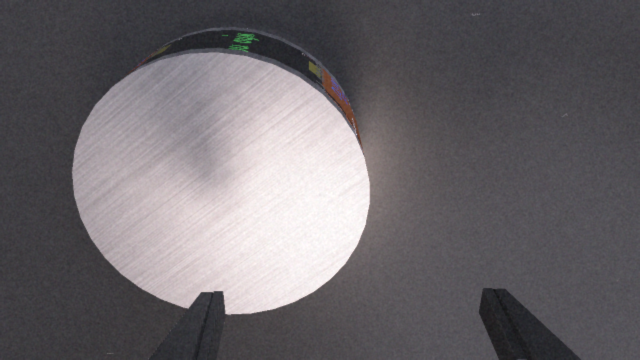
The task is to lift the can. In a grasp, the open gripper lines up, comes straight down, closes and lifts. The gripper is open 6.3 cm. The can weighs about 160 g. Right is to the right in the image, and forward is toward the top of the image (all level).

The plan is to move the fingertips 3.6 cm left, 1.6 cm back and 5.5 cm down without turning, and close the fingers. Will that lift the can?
No
